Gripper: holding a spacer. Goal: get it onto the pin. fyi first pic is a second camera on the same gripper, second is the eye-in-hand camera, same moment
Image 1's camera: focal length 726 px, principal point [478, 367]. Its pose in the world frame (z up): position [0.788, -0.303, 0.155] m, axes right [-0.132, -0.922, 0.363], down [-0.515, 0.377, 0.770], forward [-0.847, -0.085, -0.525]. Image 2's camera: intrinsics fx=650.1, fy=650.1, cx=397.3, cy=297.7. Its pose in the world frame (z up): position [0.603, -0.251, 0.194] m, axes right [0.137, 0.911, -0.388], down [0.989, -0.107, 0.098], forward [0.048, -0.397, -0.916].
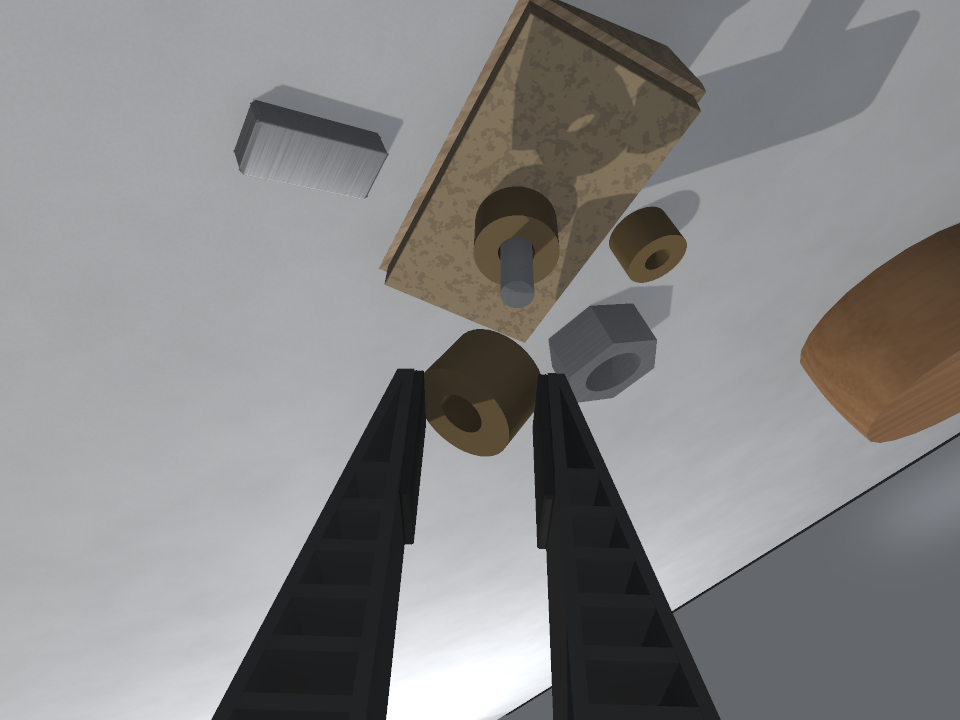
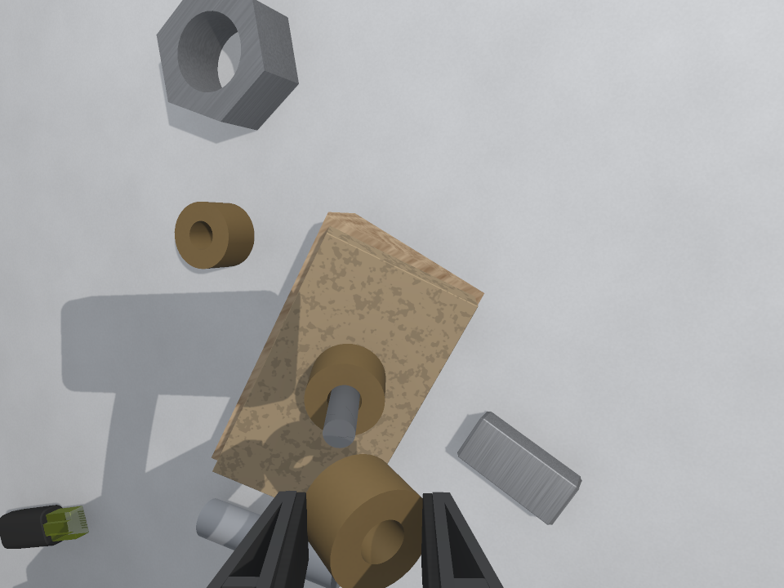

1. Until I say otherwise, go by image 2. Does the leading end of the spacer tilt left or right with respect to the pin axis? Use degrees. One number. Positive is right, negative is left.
-30.5
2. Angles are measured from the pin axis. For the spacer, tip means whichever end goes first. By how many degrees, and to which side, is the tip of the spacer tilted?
30.5° to the left
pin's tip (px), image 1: [517, 294]
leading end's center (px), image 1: [498, 372]
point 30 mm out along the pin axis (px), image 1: [519, 379]
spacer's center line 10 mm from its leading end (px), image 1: [474, 399]
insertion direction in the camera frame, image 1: [0.02, -0.69, 0.73]
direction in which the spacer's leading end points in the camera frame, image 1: [0.53, -0.57, 0.63]
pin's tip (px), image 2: [339, 433]
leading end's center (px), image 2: [348, 501]
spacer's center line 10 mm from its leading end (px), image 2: [370, 527]
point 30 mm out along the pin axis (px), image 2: [326, 506]
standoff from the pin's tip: 28 mm
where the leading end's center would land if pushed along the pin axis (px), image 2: [356, 434]
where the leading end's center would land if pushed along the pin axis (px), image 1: [499, 293]
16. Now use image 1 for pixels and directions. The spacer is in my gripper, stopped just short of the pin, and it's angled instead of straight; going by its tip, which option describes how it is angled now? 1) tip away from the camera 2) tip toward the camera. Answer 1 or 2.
1
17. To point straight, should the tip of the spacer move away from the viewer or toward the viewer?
toward
